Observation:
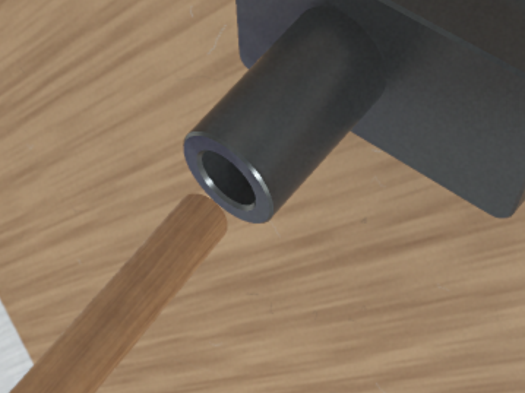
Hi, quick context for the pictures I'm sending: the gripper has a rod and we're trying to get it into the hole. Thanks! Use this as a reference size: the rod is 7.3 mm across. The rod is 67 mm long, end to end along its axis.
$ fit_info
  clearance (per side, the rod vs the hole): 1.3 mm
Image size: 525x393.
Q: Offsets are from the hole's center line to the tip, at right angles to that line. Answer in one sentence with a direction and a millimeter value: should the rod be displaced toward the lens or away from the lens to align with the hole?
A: It should be displaced 7 mm away from the lens.
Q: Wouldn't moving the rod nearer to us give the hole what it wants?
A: No
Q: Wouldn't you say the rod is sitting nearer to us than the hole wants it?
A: Yes
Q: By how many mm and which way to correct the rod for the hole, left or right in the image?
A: 1 mm left
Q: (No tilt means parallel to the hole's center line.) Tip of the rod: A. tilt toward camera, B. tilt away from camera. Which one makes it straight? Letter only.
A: A
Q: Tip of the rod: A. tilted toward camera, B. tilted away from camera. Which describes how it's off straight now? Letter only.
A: B
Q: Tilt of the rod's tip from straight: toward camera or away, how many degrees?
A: Away, 20.5°
